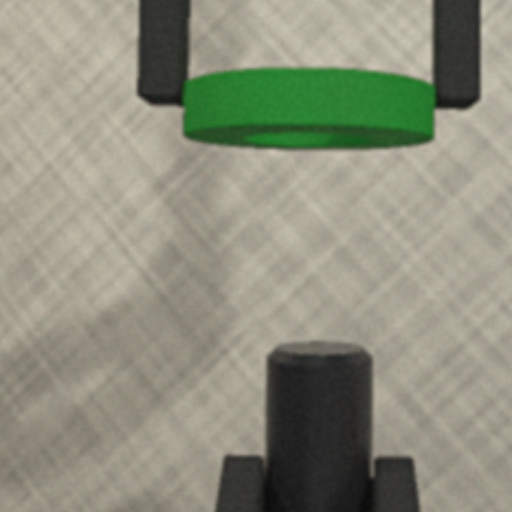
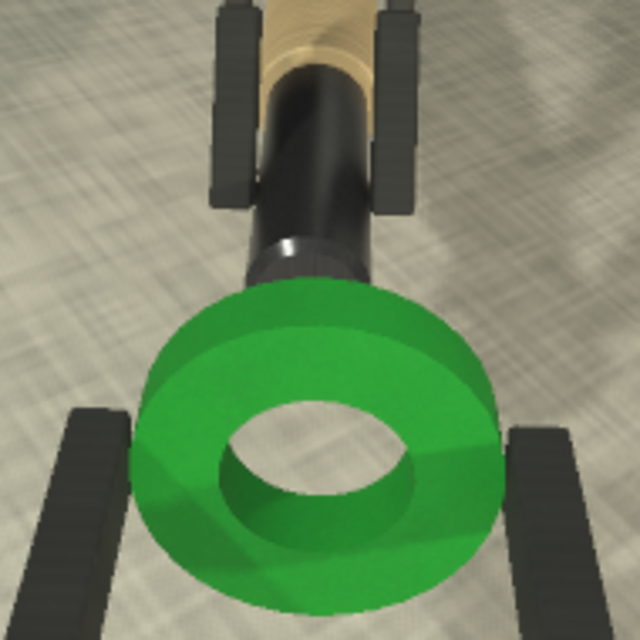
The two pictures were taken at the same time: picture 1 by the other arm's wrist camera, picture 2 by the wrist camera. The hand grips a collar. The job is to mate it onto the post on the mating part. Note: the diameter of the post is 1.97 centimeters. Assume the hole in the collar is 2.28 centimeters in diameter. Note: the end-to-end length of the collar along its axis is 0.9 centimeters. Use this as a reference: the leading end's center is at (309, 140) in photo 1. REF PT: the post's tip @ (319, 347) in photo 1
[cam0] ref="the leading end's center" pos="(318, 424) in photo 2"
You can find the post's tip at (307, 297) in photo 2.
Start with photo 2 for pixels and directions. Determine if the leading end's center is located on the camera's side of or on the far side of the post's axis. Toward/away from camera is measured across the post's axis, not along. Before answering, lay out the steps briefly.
Photo 2: leading end at (318, 424), post at (307, 297)
Photo 1: leading end at (309, 140), post at (319, 347)
Let g be the gap along the axis, d the offset away from photo 2's camera, and s the offset to the right in photo 2
s ≈ 2.2 mm
In photo 2 it looks 14.9 mm out along the axis: 0.61 g + 0.8 d - 0.01 s = 14.9
In photo 1 it looks 35.2 mm out along the axis: 0.99 g + 0.14 d = 35.2
Solving: g = 36.9 mm, d = -9.5 mm
Final answer: camera's side
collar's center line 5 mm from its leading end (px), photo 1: (309, 111)
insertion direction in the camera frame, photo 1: [-0.01, 1.00, -0.07]
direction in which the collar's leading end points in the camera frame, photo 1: [-0.01, 1.00, -0.07]
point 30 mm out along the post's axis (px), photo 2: (300, 441)
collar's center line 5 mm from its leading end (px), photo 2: (317, 454)
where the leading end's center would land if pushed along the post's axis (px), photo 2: (324, 246)
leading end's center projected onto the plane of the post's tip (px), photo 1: (306, 355)
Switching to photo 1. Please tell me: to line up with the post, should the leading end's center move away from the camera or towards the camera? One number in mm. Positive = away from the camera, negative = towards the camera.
9.4
